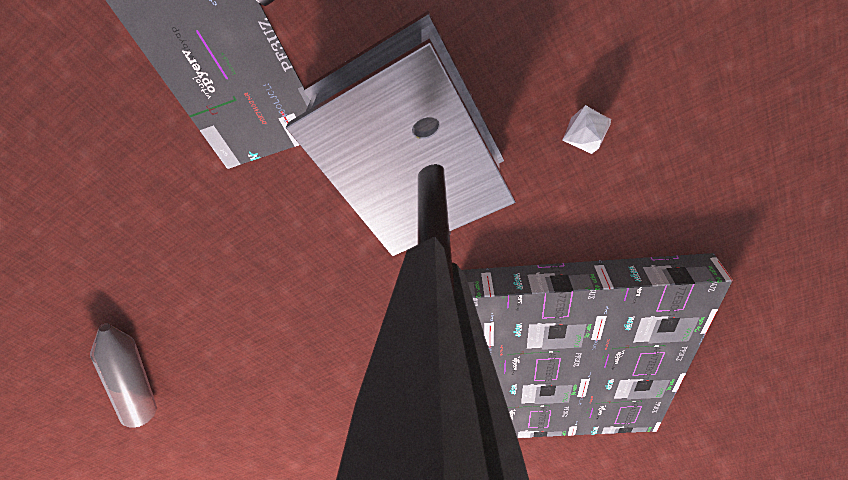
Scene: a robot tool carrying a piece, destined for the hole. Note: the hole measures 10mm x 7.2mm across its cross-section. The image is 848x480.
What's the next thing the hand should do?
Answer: Roll the piece 2° clockwise, as seen from its rear end. Shift the piece 1 mm left and 3 mm closer to the camera. Then guide it straight in.
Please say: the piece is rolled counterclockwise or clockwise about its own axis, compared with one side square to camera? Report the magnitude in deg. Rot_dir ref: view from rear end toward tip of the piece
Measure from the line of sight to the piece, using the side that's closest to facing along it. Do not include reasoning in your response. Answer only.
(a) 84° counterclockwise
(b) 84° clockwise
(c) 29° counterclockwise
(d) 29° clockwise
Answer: c
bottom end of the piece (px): (430, 174)
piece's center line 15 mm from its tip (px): (432, 201)
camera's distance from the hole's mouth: 17.1 cm
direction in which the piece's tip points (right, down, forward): [-0.01, -0.66, 0.75]
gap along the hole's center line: 27 mm
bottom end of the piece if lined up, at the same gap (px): (426, 167)
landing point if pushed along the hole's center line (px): (429, 134)
